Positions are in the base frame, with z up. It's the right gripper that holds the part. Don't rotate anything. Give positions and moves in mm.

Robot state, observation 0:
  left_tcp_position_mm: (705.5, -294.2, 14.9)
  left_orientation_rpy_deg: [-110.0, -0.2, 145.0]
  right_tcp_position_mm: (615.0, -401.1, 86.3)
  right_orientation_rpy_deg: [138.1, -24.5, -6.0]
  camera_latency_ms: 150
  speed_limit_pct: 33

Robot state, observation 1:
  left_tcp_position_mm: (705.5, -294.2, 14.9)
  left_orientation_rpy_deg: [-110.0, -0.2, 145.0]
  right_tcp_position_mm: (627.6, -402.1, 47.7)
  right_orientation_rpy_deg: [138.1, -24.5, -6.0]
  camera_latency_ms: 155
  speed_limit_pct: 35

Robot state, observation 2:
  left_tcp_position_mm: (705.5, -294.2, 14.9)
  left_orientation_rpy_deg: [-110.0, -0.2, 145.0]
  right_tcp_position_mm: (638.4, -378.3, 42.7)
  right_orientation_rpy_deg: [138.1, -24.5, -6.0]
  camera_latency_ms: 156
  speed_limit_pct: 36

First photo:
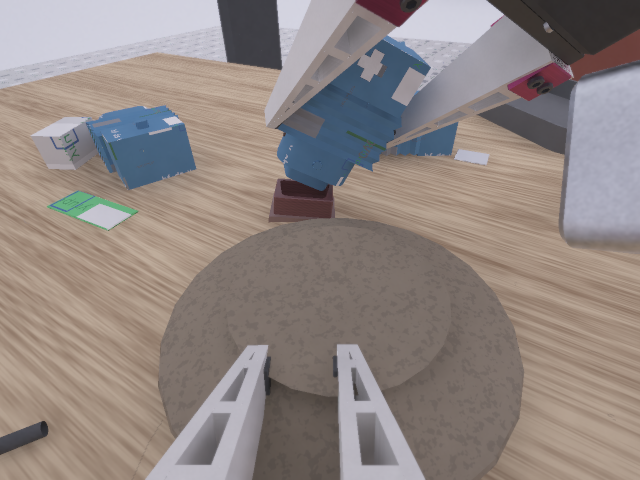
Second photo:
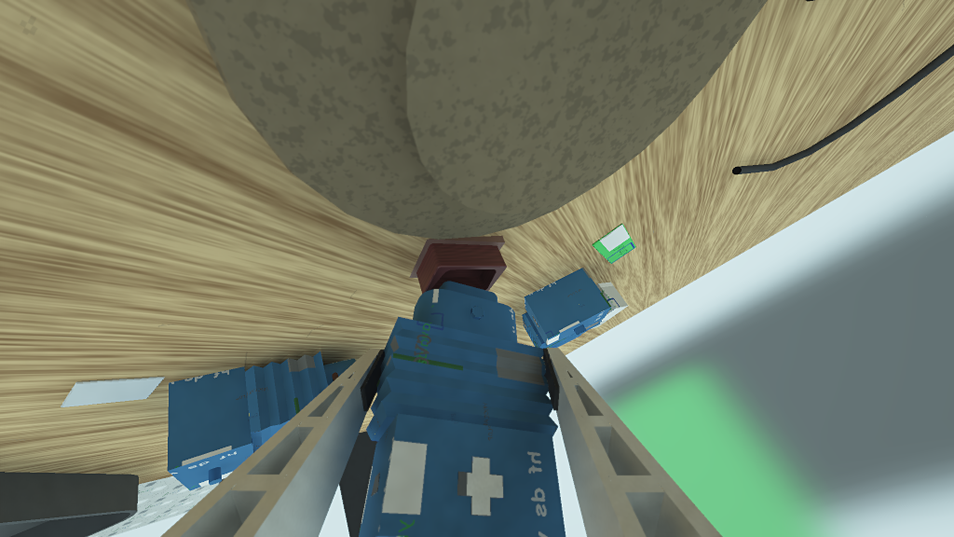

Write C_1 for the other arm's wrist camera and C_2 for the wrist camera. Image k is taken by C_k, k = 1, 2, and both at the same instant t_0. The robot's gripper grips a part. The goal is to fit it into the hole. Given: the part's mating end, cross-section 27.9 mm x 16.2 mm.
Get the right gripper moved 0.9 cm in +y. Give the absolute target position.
(638.4, -369.3, 42.7)
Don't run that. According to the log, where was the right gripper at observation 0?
(615.0, -401.1, 86.3)
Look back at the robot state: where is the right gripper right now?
(638.4, -378.3, 42.7)
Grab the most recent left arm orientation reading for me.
[-110.0, -0.2, 145.0]
